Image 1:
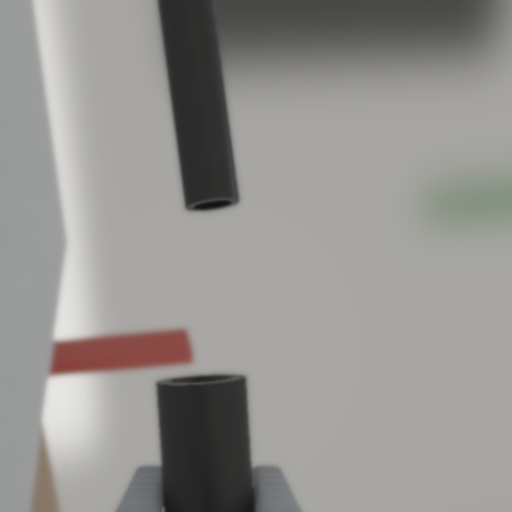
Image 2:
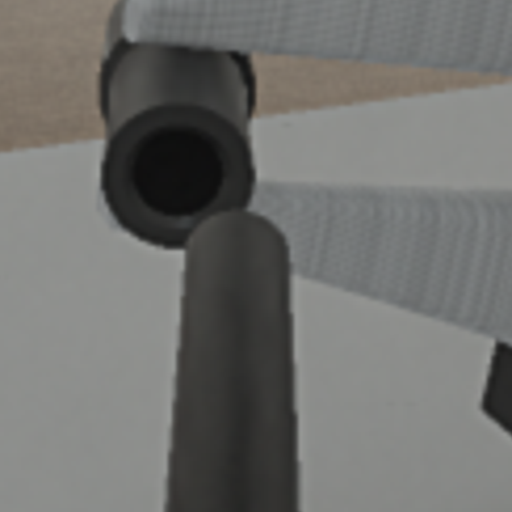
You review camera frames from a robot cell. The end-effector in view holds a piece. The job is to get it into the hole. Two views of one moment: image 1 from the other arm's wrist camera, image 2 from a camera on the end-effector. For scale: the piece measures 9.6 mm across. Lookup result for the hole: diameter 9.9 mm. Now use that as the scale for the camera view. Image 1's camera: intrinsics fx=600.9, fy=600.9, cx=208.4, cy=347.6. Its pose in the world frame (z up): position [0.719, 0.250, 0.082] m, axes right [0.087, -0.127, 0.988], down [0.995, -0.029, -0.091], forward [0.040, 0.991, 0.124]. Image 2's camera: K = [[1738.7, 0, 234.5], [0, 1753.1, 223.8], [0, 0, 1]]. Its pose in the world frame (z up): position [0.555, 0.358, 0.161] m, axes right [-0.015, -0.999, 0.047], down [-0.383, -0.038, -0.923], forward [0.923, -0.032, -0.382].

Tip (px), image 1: (212, 205)
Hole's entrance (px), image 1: (201, 378)
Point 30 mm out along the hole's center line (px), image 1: (190, 212)
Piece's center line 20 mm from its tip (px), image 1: (196, 88)
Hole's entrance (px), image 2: (178, 177)
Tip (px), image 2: (237, 258)
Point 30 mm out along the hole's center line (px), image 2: (179, 289)
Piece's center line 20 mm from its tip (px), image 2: (235, 368)
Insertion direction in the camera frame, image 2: [-0.03, -0.36, 0.93]
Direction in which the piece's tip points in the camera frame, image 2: [0.01, -0.42, 0.91]
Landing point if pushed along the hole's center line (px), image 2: (227, 150)
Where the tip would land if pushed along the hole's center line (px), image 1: (223, 380)
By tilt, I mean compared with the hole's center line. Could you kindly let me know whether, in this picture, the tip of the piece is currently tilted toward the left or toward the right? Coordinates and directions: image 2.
The tip is tilted toward the right.
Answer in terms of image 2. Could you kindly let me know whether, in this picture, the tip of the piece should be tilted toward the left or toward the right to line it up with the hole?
The tip should be tilted toward the left.
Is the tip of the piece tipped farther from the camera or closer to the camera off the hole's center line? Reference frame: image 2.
Closer
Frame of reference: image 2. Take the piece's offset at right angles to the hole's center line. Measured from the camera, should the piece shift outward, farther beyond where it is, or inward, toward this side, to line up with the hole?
Outward
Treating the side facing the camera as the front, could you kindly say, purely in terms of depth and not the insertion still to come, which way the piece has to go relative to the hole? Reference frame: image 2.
Toward the back
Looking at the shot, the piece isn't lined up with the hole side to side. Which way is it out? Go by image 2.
Right
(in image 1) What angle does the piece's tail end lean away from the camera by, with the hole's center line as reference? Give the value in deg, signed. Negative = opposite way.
2
